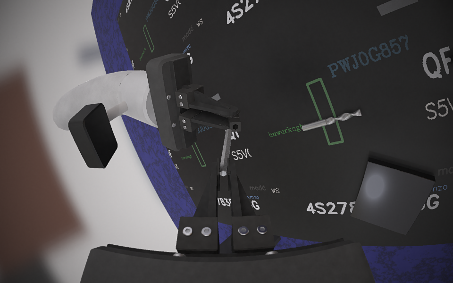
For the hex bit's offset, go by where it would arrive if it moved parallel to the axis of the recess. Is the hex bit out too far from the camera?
No

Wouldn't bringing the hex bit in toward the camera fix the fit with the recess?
No

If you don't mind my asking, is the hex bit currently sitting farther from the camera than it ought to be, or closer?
closer

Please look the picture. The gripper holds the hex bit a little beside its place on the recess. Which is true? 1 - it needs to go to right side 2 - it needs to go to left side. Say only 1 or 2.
1

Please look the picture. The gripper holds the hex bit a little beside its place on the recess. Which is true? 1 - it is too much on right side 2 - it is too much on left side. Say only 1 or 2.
2

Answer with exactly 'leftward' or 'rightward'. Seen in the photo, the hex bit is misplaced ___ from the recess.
leftward

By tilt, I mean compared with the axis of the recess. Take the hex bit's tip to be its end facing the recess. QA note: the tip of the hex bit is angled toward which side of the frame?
Right
